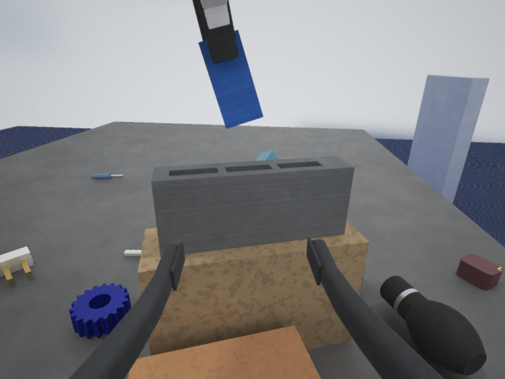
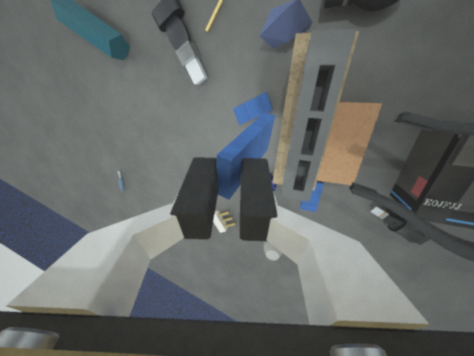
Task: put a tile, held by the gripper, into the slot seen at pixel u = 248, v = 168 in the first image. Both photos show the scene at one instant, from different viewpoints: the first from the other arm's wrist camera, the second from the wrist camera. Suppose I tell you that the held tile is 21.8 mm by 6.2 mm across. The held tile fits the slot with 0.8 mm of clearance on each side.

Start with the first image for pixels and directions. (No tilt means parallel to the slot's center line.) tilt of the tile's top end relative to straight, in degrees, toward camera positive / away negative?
-8.5°

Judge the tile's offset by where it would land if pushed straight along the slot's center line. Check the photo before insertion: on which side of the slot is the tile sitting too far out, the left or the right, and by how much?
The left, 2.4 mm

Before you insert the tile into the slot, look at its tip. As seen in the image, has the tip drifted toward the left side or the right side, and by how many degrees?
The right side, 17.8 degrees

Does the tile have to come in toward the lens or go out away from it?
in
